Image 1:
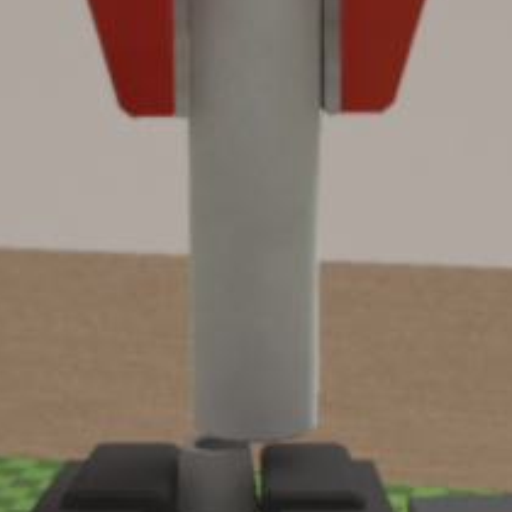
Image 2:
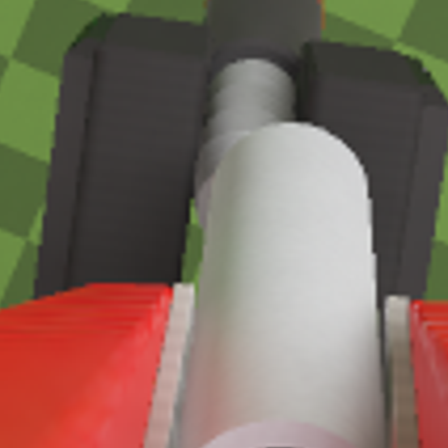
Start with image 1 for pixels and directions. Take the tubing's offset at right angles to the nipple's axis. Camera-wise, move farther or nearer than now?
Nearer
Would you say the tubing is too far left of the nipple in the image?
No
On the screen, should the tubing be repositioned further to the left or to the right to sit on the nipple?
It should be repositioned further to the left.
